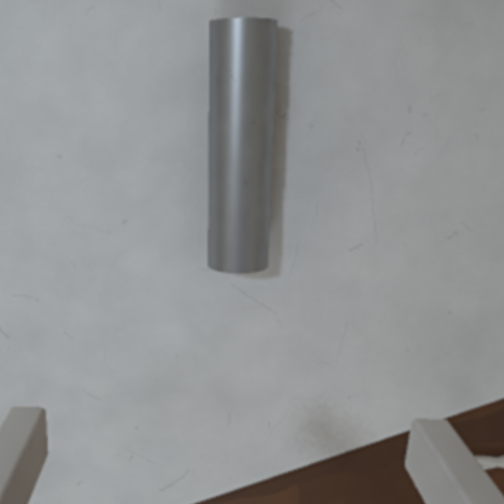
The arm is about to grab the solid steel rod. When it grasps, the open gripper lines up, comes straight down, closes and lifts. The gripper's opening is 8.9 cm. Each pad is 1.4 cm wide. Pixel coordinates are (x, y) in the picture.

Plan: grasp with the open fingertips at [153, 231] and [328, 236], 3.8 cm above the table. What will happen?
The fingers miss it, and close on air.
